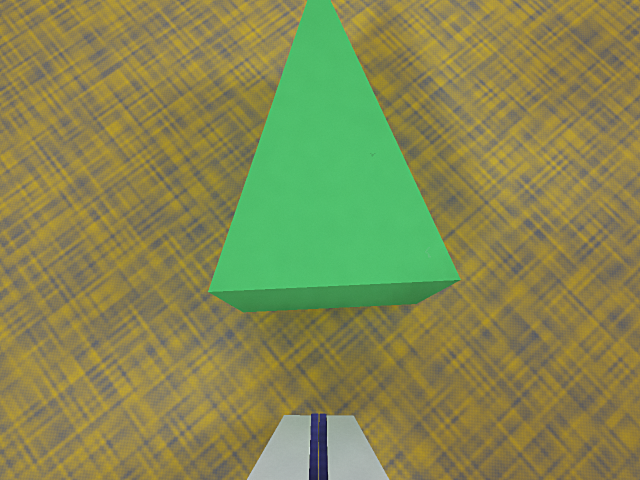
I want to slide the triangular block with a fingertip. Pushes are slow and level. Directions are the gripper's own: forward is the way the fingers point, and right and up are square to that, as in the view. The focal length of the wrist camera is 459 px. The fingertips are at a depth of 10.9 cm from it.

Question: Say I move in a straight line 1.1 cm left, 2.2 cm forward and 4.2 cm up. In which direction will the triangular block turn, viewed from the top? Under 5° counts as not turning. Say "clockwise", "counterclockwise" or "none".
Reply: clockwise
